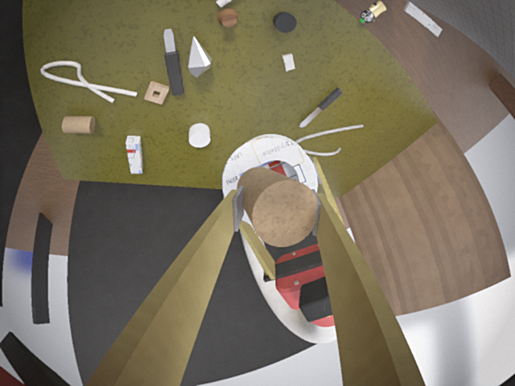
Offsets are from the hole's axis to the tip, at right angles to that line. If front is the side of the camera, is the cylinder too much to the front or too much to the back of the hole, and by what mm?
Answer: Too much to the back, 2.0 mm.
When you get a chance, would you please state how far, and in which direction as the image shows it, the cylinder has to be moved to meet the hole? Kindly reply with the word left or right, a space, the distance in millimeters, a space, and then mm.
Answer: right 12.1 mm
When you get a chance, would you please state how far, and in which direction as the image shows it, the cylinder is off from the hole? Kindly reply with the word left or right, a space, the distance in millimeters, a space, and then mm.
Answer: left 12.1 mm
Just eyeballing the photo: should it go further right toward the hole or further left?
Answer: It should go further right.
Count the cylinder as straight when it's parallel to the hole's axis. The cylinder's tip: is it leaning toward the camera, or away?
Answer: away
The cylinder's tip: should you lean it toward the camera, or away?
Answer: toward
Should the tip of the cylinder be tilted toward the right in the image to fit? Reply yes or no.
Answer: yes
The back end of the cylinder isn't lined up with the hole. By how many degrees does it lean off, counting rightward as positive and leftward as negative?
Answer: +16°
